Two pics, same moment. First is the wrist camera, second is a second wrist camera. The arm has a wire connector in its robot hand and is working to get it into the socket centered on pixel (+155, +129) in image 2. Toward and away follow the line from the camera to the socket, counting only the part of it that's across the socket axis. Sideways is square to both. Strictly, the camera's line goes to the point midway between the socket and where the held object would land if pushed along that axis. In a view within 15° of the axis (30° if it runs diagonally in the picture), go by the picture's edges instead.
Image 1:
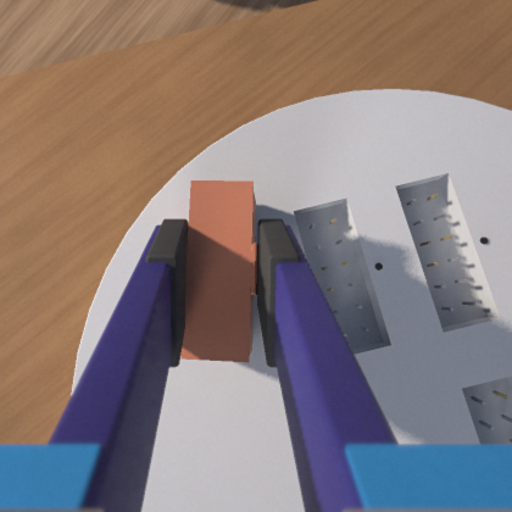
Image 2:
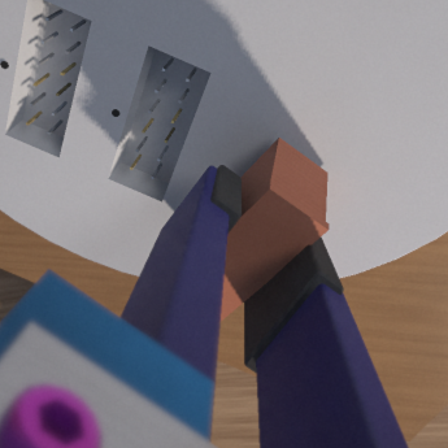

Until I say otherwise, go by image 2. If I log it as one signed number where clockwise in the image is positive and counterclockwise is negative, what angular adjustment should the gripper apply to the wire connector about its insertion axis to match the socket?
-16°

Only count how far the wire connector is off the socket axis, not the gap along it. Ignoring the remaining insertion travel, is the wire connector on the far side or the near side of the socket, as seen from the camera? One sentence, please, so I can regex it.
It is on the far side.

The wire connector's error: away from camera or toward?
Away from the camera.

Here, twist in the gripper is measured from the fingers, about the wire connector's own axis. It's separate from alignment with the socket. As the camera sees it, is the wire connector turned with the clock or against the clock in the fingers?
with

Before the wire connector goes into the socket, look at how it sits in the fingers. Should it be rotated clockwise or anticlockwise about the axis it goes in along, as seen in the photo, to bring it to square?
It should be rotated anticlockwise.

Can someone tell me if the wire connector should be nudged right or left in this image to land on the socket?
It should be nudged left.

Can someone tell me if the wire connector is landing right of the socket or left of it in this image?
It's landing right of it.

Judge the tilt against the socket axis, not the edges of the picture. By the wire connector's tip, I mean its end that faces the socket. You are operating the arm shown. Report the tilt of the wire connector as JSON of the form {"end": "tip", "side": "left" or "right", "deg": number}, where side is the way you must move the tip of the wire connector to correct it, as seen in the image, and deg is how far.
{"end": "tip", "side": "right", "deg": 3}

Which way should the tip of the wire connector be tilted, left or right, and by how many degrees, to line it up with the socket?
Right, 3 degrees
